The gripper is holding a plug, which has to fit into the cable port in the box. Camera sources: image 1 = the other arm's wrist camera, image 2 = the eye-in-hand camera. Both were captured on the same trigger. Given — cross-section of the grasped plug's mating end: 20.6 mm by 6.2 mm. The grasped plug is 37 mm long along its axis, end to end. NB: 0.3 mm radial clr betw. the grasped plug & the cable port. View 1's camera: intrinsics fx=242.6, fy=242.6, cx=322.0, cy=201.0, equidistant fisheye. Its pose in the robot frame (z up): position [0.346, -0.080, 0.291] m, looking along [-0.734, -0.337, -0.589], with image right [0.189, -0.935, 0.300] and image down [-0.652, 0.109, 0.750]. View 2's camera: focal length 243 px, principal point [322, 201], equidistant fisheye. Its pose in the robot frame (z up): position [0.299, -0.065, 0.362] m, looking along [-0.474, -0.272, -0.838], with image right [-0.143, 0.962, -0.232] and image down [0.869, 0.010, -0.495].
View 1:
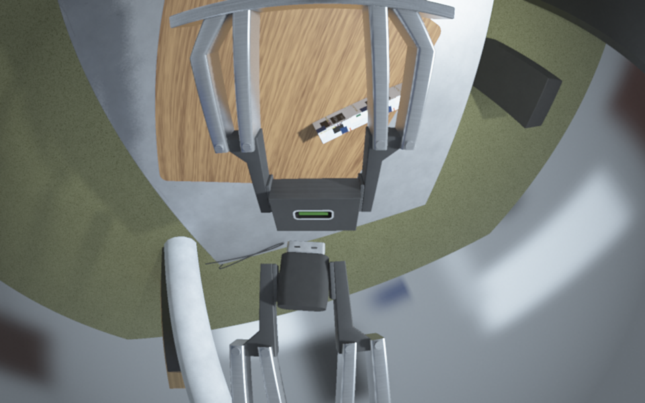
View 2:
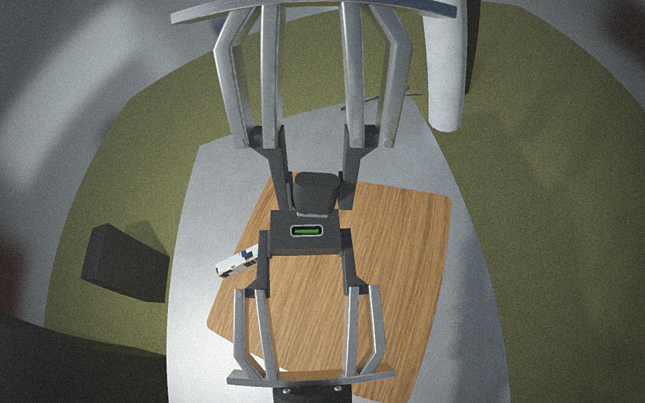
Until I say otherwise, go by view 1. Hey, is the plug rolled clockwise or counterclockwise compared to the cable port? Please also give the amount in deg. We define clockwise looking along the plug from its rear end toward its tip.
Clockwise, 3.7°
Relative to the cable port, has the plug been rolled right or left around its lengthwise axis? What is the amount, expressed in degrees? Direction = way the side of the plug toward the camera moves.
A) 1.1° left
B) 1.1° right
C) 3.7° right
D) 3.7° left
C
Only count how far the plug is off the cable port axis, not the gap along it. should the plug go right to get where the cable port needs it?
yes
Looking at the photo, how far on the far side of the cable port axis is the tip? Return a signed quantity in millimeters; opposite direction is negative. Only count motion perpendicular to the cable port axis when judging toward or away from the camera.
+6.4
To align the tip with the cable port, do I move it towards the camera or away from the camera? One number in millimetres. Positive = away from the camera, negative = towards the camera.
-6.4
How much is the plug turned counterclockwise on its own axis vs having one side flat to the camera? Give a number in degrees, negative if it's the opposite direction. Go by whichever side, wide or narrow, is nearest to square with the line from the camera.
+2.3
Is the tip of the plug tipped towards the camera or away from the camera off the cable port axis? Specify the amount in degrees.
Towards, 3.0°
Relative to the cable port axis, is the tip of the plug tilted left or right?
Right
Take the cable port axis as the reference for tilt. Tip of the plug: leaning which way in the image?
Right
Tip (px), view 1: [306, 244]
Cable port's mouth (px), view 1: [313, 215]
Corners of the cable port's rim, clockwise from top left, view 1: [294, 211], [332, 211], [331, 218], [295, 218]
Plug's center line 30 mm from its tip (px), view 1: [302, 296]
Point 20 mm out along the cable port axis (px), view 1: [312, 244]
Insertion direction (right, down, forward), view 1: [0.00, -0.75, 0.66]
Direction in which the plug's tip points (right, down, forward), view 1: [0.03, -0.78, 0.62]
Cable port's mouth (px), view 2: [306, 230]
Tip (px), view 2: [312, 212]
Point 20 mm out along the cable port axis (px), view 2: [307, 219]
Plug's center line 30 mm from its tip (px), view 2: [316, 186]
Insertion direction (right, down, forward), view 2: [-0.07, 0.47, 0.88]
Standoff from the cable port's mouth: 15.6 mm
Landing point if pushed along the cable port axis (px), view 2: [312, 222]
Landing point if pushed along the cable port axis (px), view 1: [307, 221]
